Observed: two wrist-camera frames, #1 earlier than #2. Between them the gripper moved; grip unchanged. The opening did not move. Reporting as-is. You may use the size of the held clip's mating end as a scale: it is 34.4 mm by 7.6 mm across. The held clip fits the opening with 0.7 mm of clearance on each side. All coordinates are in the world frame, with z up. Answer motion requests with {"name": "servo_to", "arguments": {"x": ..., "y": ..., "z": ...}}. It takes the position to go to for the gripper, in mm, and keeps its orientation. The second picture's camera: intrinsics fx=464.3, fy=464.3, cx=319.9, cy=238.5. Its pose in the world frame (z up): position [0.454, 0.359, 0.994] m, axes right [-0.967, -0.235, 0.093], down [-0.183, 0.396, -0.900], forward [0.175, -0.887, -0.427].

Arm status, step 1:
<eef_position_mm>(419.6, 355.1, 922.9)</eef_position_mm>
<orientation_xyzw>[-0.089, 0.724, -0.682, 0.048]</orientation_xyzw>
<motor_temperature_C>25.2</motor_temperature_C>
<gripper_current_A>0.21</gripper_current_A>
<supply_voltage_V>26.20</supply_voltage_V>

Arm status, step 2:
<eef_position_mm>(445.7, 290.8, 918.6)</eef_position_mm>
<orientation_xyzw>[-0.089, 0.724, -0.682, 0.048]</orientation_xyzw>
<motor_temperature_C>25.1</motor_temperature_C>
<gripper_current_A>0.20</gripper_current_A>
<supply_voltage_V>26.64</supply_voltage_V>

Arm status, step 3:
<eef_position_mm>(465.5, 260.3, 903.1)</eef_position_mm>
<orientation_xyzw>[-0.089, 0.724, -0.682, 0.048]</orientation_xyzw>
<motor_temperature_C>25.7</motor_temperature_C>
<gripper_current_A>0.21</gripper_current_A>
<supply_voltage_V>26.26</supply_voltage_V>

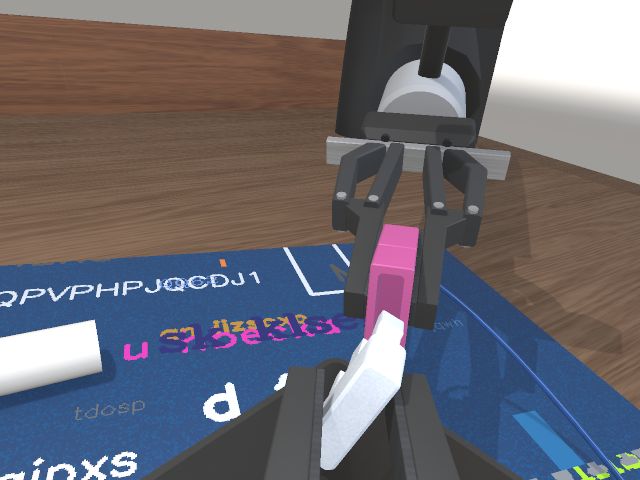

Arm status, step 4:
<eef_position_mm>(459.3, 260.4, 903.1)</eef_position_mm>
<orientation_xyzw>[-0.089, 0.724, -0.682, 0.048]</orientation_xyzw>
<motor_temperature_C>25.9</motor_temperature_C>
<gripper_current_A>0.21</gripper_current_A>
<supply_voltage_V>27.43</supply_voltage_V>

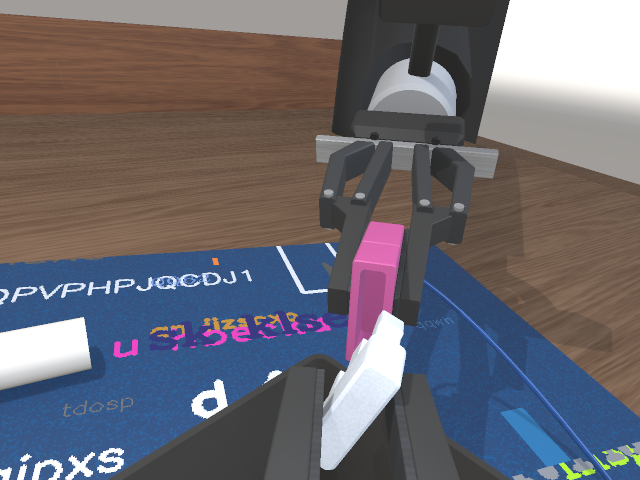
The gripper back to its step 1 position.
{"name": "servo_to", "arguments": {"x": 419.6, "y": 355.1, "z": 922.9}}
